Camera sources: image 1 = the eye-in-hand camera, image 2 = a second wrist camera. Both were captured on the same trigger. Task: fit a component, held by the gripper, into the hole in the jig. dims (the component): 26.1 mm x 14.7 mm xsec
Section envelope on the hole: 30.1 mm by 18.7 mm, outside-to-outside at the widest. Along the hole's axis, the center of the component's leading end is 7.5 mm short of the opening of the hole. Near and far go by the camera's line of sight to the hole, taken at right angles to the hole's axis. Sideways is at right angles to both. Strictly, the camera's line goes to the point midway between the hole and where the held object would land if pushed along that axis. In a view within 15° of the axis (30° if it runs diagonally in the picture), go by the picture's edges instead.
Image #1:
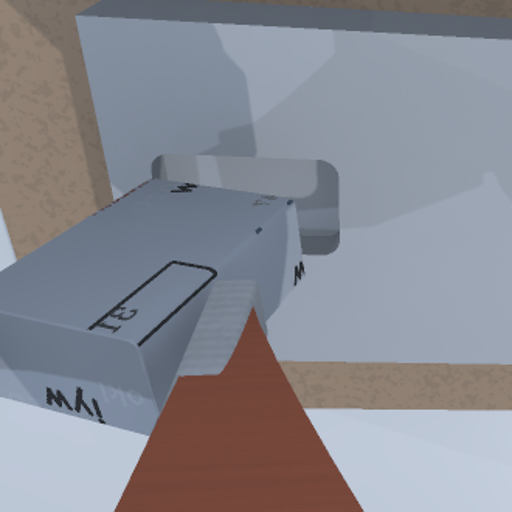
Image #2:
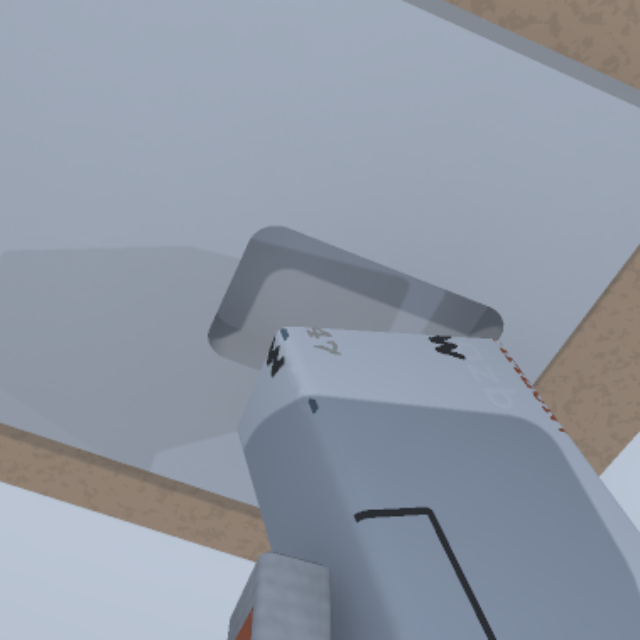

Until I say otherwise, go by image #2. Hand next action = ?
Tilt the component's back end 18° to the left and 10° toward the viewer, pivoting on its leading end. Roll it 5° clockwise, as seen from its back end. Shift the component 1.5 mm to the left. Then slide it straight in.
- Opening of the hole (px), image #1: [249, 207]
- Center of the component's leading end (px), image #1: [227, 228]
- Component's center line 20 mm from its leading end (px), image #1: [140, 300]
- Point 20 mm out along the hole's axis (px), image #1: [220, 276]
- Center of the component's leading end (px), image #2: [371, 384]
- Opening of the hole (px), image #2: [353, 333]
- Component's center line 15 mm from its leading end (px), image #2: [434, 510]
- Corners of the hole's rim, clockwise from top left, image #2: [260, 216], [514, 316], [433, 432], [200, 349]
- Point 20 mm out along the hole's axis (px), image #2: [361, 469]
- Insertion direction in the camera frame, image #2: [0.05, -0.47, 0.88]
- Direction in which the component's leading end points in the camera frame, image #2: [-0.27, -0.57, 0.77]
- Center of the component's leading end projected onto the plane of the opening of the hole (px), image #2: [367, 340]
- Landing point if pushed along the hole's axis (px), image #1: [237, 205]
